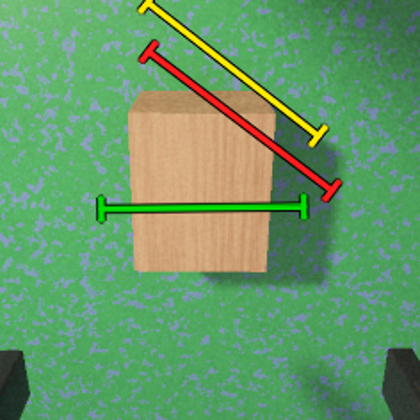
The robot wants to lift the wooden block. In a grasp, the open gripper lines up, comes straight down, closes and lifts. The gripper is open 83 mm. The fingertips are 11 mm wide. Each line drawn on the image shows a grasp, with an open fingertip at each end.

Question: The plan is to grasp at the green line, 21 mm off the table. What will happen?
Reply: It's held firmly, and lifts cleanly.
